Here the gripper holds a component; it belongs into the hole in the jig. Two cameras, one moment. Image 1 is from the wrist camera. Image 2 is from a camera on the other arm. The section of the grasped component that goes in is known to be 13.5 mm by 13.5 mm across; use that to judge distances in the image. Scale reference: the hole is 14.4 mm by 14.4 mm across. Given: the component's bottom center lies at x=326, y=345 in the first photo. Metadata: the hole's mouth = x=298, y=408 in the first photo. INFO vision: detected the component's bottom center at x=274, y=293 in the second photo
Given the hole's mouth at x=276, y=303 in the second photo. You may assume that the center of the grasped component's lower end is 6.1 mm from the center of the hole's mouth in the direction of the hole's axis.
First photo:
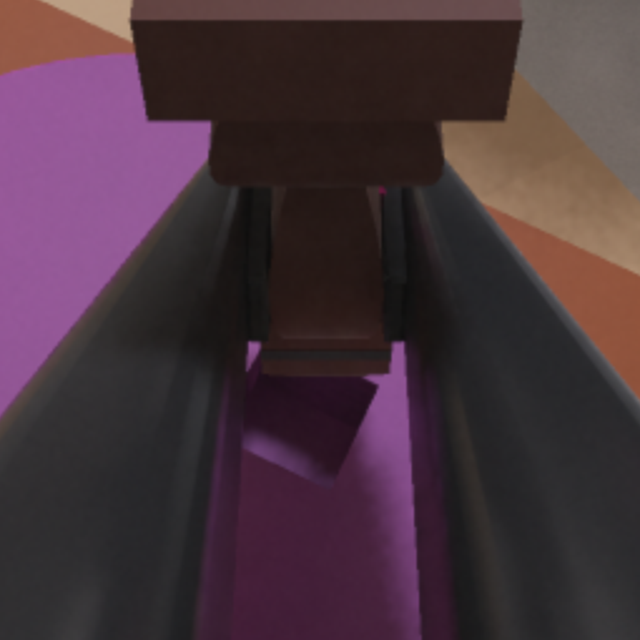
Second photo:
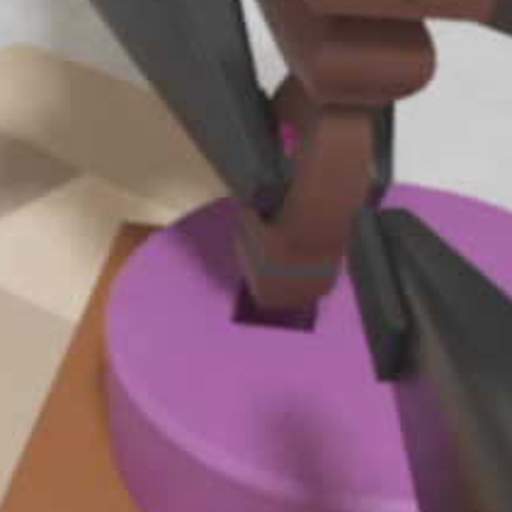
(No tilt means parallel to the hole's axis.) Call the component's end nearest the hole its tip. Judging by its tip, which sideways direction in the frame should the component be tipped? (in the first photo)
Left
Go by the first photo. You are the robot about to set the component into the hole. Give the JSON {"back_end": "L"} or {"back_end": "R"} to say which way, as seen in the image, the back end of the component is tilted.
{"back_end": "L"}
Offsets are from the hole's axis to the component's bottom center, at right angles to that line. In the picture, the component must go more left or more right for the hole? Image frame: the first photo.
More left
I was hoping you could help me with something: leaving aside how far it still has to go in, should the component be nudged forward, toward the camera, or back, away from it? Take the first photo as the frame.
forward
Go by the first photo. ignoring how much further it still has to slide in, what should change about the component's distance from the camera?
make it closer
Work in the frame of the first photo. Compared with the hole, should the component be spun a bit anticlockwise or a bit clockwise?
clockwise
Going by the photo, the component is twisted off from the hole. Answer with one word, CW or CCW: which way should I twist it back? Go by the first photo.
CW
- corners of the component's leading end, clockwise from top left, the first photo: x=292, y=315, x=360, y=315, x=361, y=376, x=291, y=376
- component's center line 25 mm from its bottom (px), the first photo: x=326, y=215
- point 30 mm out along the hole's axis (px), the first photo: x=343, y=277
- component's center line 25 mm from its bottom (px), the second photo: x=309, y=167
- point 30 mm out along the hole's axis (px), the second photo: x=285, y=153
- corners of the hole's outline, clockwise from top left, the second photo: x=241, y=276, x=321, y=284, x=314, y=333, x=229, y=323
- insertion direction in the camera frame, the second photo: [0.02, 0.84, 0.54]
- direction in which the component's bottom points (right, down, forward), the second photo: [-0.14, 0.82, 0.55]
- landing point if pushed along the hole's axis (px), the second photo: x=273, y=322
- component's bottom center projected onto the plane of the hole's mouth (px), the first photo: x=317, y=369
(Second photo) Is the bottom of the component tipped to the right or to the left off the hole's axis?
left
